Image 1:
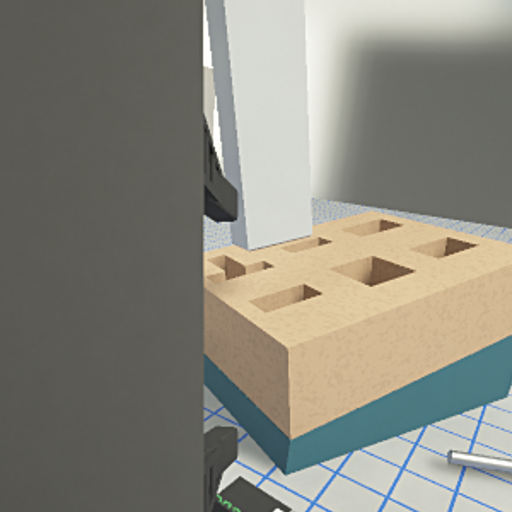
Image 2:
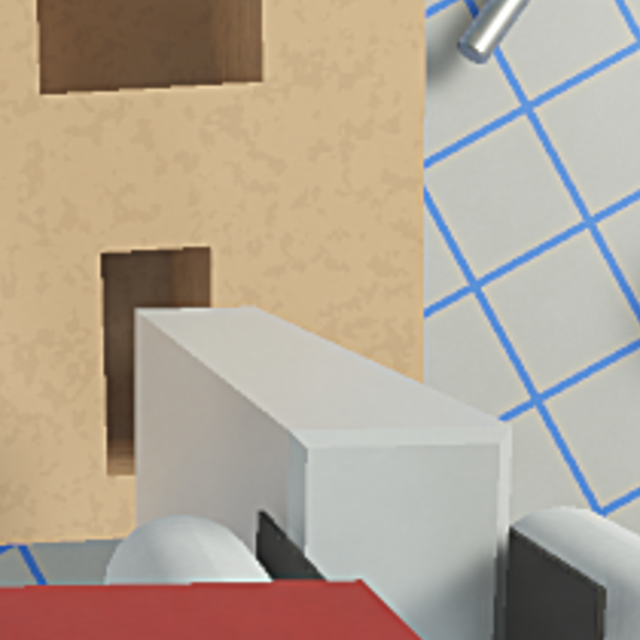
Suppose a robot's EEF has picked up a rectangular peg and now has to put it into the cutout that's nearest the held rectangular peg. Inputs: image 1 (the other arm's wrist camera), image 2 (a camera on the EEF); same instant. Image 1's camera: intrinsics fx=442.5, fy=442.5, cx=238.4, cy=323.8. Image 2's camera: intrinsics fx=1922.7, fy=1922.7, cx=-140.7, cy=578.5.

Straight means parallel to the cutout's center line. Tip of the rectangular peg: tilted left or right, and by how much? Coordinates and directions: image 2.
Right by 3°
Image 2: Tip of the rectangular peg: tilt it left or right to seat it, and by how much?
Left by 3°
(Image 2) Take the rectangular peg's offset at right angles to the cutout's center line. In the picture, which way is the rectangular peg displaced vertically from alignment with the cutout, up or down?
Down
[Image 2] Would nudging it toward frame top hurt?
No
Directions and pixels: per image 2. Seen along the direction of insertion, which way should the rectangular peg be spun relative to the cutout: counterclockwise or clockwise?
It should be spun counterclockwise.
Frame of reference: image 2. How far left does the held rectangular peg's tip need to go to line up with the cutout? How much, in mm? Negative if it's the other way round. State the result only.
0.3
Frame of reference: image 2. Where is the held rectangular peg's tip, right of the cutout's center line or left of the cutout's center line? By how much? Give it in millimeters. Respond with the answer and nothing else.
right, 0.3 mm
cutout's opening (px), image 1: (285, 297)
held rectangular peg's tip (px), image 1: (272, 241)
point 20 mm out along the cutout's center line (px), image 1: (284, 261)
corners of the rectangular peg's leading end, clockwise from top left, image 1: (235, 245), (292, 232), (309, 236), (249, 251)
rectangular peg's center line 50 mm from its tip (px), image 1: (264, 130)
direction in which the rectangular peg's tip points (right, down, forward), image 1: [0.10, 0.90, 0.42]
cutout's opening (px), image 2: (158, 362)
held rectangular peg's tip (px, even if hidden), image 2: (193, 430)
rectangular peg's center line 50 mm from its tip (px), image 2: (242, 485)
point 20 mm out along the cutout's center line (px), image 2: (179, 375)
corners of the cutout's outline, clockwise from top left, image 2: (100, 252), (211, 245), (215, 470), (107, 476)
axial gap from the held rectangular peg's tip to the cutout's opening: 32.2 mm
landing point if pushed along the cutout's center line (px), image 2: (158, 404)
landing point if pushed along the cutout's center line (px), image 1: (275, 300)
